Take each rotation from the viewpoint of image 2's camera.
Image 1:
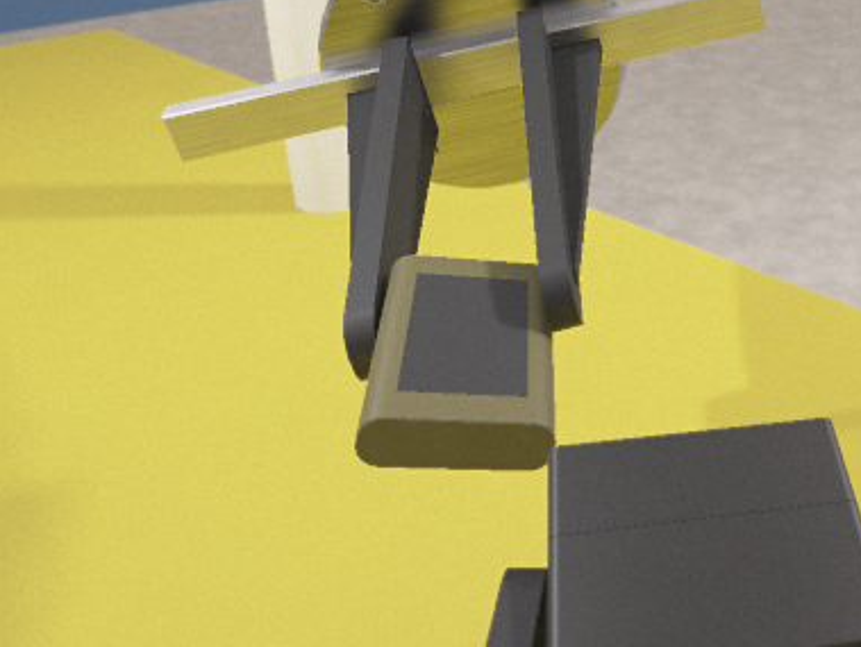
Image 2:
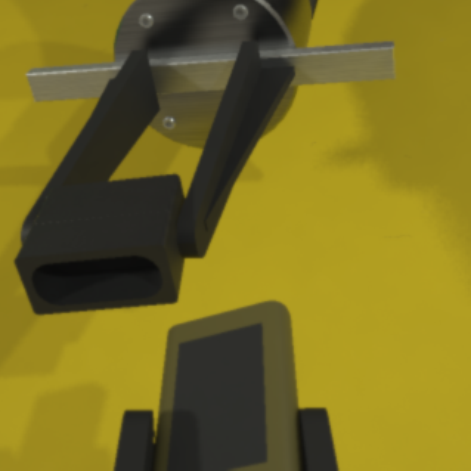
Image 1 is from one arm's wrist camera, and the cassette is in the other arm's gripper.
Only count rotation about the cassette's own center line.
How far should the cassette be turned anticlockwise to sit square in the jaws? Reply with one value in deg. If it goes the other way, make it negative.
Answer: -21
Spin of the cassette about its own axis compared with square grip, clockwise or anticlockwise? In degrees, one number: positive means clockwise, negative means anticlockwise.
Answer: -21
